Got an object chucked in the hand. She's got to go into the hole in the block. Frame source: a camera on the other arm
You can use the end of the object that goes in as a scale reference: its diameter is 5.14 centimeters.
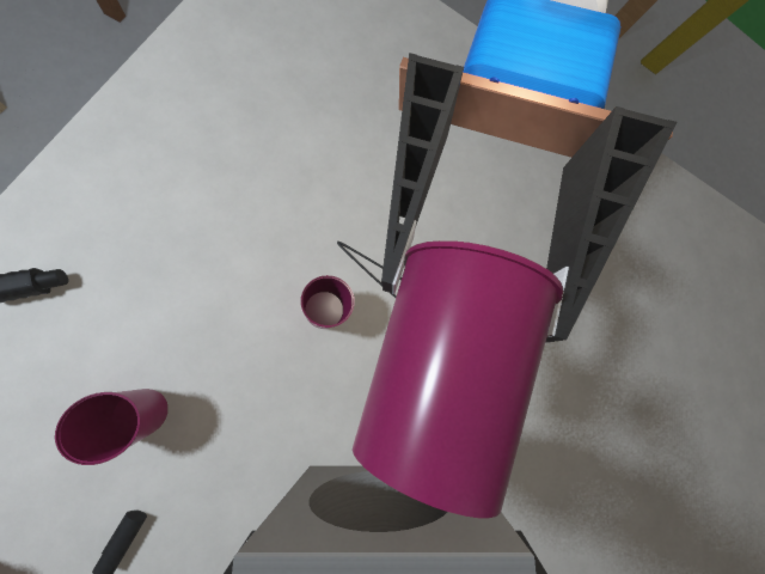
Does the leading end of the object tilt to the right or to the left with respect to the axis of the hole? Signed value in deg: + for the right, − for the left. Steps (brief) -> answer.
Leading end at (423, 472)
50 mm back along its center line: (462, 332)
If it were straight, that would be at (420, 325)
The difference has a component of 41.7 px to the right
At about 2.65 px/mm, that's 41.7 / 2.65 = 15.7 mm
Its back end leans asin(15.7 / 50) = 18° that way, so its leading end points to the left
=> -18
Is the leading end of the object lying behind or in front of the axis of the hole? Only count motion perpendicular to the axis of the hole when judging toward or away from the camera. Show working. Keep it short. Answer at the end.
Leading end at (423, 472), hole at (381, 494)
Gap along the axis ≈ 15.7 mm
Pushed straight in, it lands at (424, 525)
Its miss has a component of 30.0 px toward the viewer
Scale that way ≈ 1.25 px/mm
Offset = 30.0 / 1.25 = 24.0 mm
=> In front
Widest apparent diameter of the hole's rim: 144 px
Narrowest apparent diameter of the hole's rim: 61 px
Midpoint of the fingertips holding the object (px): (466, 313)
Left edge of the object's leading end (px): (353, 445)
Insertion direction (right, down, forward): [0.00, 0.97, -0.24]
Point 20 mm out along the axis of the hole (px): (382, 440)
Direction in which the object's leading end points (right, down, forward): [-0.31, 0.92, -0.22]
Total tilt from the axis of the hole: 18°
